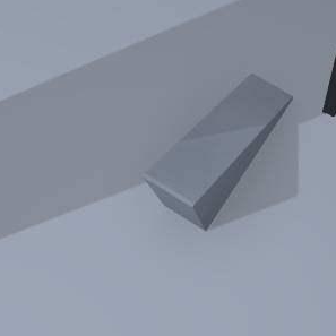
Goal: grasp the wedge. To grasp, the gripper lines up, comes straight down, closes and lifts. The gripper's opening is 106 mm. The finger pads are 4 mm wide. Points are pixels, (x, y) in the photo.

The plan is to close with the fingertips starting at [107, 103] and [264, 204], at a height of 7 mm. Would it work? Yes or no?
Yes
